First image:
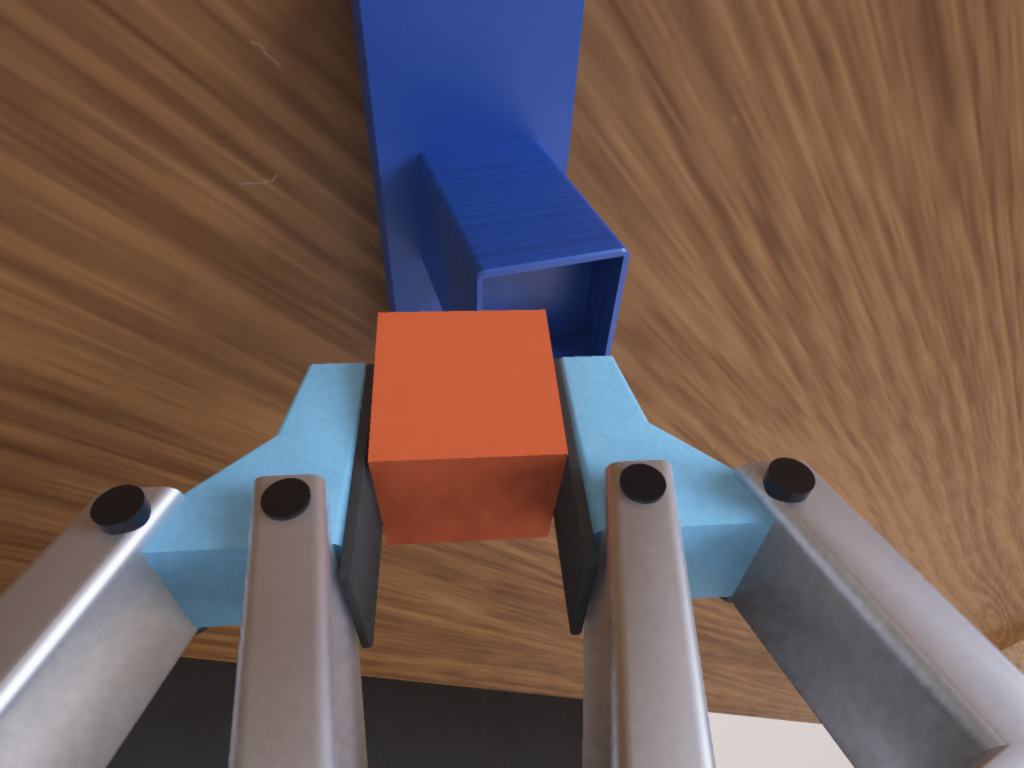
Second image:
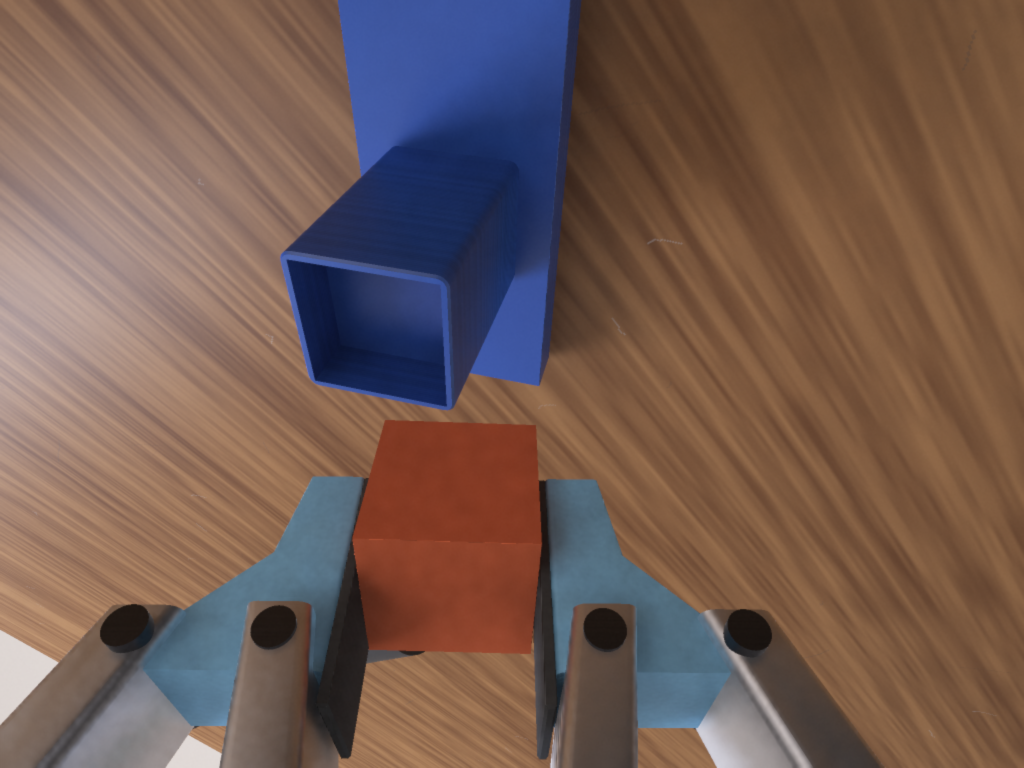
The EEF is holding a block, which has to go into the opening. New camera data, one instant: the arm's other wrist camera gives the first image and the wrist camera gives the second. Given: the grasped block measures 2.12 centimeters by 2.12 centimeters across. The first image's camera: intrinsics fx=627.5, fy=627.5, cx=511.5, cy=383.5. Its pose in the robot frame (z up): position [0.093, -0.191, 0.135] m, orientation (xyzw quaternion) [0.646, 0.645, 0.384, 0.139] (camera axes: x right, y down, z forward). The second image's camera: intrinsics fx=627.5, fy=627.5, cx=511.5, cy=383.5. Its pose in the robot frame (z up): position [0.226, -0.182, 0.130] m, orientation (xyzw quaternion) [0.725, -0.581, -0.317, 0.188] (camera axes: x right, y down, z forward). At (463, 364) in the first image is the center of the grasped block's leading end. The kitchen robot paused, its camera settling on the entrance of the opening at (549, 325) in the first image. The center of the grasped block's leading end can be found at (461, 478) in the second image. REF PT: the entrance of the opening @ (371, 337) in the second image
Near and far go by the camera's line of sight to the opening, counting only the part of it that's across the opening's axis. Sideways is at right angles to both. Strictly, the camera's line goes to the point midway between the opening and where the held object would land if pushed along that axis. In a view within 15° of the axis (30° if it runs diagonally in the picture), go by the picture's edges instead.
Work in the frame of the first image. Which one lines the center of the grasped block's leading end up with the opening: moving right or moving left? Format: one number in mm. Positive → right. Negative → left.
14.7
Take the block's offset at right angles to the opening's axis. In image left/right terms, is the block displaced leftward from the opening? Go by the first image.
Yes
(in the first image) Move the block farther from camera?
Yes
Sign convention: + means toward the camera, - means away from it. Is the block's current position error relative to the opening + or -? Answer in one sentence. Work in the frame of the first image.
The error is +.
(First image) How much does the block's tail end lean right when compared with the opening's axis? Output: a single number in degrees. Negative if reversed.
-15
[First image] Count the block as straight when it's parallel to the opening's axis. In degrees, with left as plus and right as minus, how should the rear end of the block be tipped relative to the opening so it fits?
-15°
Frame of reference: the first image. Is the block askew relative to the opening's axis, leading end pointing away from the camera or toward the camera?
Toward
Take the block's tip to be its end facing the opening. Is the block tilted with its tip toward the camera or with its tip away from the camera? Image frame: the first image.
It's tilted 2° with its tip toward the camera.
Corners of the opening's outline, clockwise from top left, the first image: (482, 278), (624, 255), (603, 364), (482, 389)
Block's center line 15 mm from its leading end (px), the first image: (467, 456)
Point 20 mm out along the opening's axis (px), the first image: (595, 404)
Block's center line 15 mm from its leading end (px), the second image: (453, 557)
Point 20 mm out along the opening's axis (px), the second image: (313, 421)
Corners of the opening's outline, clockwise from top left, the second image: (286, 259), (440, 284), (446, 406), (315, 380)
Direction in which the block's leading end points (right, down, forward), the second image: [0.00, -0.56, 0.83]
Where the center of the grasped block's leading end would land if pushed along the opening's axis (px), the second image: (489, 406)
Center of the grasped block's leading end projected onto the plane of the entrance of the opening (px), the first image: (435, 297)
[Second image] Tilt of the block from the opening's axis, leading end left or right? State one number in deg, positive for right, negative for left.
-9
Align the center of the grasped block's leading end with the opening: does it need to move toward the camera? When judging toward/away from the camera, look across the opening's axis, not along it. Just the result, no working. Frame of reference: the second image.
Yes
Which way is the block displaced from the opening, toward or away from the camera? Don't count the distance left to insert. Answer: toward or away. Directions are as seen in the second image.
away
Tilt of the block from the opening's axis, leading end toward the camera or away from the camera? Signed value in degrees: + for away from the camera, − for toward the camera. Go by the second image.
12
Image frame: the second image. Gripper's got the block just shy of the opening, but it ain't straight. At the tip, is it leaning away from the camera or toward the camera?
Away
